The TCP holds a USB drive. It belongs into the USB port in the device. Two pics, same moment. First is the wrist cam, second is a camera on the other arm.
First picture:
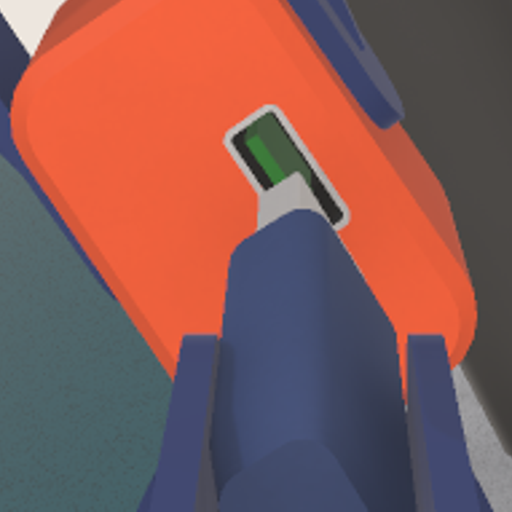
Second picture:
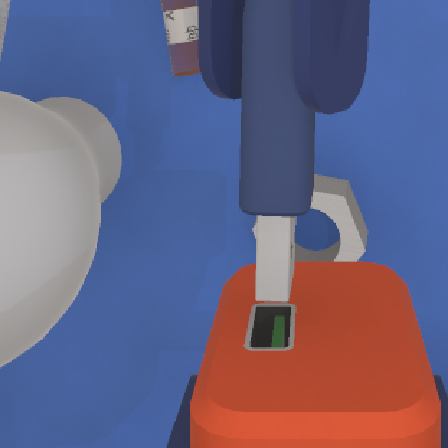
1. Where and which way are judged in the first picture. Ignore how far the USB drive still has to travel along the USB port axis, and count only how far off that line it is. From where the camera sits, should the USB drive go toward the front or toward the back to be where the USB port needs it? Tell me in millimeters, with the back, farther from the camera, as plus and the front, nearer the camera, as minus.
-4.1 mm
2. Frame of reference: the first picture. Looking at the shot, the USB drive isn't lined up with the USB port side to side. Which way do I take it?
Left
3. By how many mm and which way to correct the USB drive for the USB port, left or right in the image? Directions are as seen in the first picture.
2.2 mm left
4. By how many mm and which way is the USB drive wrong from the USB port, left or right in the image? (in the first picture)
2.2 mm right
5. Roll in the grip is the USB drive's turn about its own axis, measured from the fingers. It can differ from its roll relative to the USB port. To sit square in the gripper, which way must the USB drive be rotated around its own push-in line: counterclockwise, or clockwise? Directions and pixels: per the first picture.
It must be rotated clockwise, by 32 degrees.
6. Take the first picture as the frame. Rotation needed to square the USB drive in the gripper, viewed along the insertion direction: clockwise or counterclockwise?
Clockwise
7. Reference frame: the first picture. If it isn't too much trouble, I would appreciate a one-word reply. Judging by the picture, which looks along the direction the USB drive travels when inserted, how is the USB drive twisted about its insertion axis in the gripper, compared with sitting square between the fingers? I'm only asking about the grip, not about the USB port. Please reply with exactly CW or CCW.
CCW
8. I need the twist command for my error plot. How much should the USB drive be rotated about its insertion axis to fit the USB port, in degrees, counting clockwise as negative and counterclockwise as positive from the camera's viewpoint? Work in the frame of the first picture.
2°
